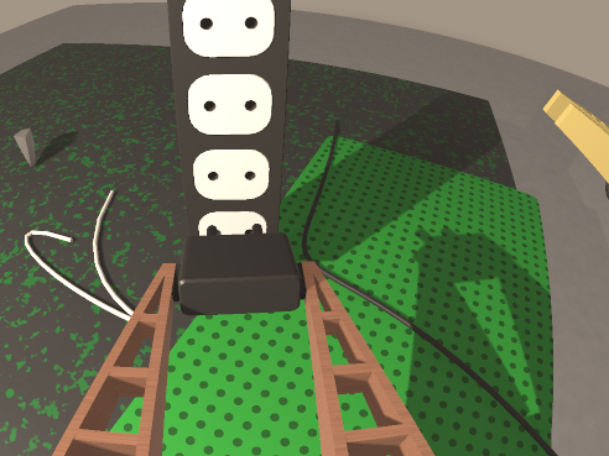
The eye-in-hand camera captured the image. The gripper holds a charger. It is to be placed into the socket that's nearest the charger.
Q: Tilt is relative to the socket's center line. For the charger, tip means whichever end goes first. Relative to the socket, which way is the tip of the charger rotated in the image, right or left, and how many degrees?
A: Left, 2 degrees
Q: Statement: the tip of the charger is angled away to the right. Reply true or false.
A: false
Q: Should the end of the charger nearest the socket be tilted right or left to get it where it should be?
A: right
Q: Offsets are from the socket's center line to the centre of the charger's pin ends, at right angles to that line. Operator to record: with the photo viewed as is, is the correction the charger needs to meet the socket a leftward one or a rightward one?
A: Leftward
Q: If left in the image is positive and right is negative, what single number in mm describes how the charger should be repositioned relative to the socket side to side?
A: +1 mm
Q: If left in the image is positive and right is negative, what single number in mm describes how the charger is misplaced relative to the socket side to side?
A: -1 mm
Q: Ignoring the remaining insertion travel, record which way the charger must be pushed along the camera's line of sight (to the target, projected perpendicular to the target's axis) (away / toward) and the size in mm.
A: Away, 4 mm
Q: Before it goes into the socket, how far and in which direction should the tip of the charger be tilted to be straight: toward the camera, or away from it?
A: 13° toward the camera
